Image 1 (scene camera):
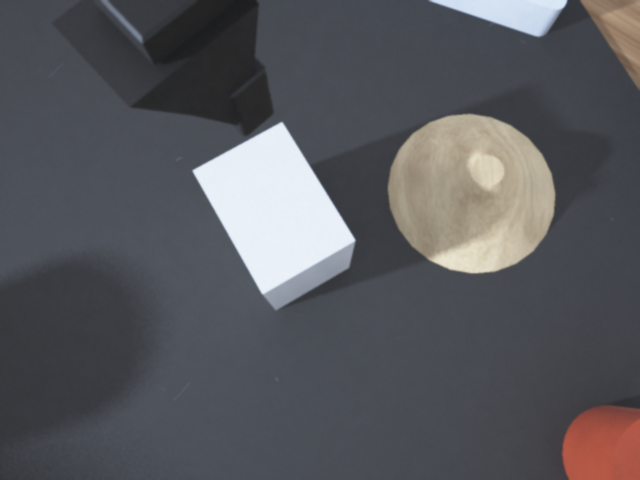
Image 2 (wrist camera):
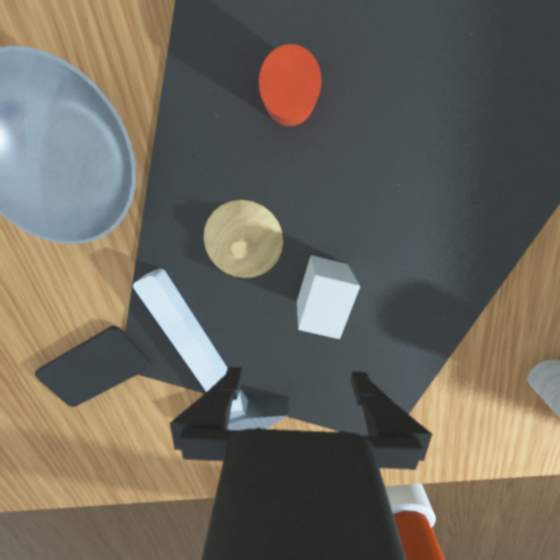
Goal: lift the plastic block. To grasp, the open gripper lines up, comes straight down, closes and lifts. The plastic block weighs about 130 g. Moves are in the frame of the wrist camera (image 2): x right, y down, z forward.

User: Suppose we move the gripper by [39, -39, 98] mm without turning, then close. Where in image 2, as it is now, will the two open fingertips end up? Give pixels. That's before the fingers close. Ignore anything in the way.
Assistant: [298, 296] and [366, 298]

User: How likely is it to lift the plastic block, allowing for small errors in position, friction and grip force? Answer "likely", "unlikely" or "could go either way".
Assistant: likely
